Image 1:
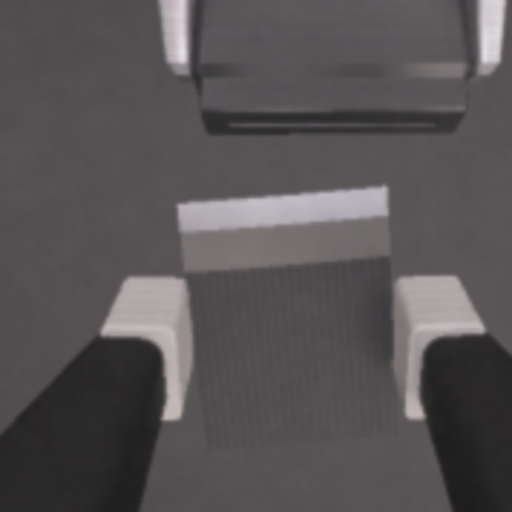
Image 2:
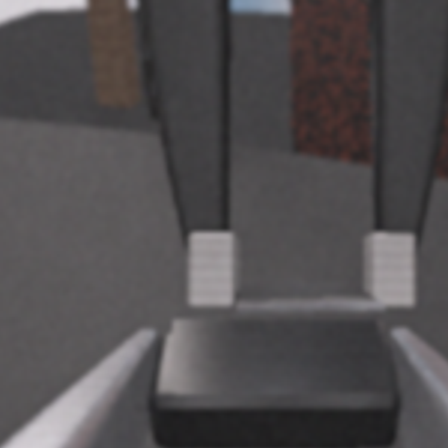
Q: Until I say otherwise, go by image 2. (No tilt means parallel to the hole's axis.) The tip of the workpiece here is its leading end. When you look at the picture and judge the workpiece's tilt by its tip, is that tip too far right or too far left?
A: The tip is too far right.
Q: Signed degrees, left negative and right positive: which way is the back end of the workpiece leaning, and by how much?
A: -6°
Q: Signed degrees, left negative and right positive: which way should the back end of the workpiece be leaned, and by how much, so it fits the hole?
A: +6°
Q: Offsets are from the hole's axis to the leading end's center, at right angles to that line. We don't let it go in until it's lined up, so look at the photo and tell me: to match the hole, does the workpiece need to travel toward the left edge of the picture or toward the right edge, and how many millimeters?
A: Toward the left edge, 7.6 mm
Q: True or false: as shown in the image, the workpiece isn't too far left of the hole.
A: True
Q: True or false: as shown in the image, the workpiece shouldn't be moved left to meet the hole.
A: False
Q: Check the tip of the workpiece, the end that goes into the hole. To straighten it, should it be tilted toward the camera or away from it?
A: Away from it
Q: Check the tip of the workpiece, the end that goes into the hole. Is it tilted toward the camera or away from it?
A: Toward the camera
